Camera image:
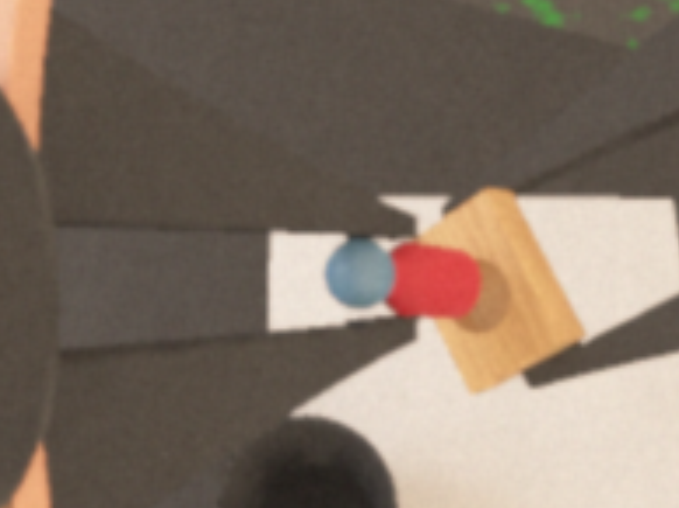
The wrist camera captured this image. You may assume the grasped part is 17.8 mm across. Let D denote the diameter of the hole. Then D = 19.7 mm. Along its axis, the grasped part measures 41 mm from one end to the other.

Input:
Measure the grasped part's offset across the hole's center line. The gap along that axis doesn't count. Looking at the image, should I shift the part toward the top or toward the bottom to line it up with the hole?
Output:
Shift it toward the bottom of the image.
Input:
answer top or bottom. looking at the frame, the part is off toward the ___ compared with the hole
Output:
top
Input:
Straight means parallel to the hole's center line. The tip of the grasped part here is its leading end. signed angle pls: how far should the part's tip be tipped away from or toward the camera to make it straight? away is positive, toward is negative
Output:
+10°
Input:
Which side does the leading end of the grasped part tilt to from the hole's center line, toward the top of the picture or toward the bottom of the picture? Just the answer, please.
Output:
Down
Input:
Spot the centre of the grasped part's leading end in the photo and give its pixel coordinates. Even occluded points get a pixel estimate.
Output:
[455, 283]
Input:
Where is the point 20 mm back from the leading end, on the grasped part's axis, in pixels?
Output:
[399, 278]
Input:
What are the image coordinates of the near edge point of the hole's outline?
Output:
[510, 293]
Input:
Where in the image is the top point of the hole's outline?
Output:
[473, 258]
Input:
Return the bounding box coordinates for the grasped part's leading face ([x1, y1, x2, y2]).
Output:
[430, 251, 480, 317]
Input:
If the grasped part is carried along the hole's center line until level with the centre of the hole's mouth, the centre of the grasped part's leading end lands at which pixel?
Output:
[472, 282]
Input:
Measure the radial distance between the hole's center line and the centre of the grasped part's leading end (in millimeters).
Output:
3.6
